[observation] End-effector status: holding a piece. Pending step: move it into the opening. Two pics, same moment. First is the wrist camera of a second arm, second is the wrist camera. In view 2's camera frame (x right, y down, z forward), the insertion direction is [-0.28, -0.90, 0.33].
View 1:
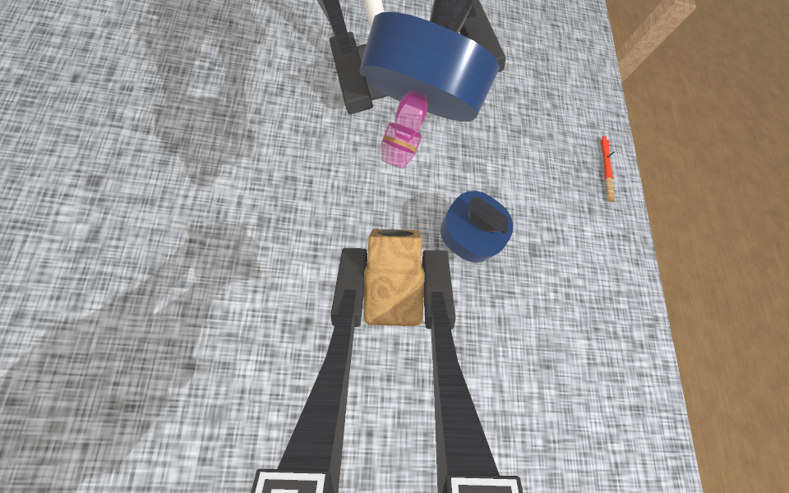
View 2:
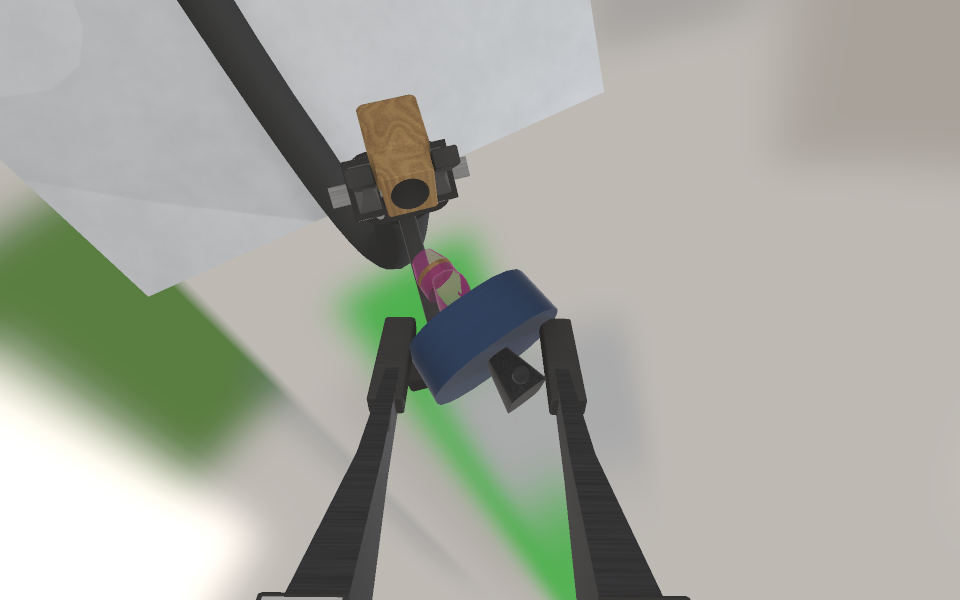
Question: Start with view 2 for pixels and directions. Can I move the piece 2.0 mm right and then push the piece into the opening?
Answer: No. Swing the piece's rear end 19.4 deg left, pivoting on its tip. Then make that move, and guide it straight in.

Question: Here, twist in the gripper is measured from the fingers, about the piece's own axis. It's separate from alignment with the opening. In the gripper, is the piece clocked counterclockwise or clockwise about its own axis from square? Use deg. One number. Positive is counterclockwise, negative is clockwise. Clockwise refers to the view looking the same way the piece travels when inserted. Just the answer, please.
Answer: 0.1
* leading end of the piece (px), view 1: (392, 164)
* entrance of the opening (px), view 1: (395, 233)
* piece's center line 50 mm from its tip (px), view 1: (437, 43)
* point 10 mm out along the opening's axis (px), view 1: (396, 209)
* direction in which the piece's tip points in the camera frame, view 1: [-0.36, 0.92, 0.14]
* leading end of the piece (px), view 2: (423, 258)
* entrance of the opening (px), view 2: (410, 194)
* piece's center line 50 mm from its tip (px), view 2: (502, 365)
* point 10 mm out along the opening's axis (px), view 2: (416, 216)
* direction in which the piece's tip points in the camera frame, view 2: [-0.58, -0.76, 0.28]
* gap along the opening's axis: 28.1 mm
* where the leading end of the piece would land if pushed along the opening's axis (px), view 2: (405, 196)
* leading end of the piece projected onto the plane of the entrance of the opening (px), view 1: (390, 232)
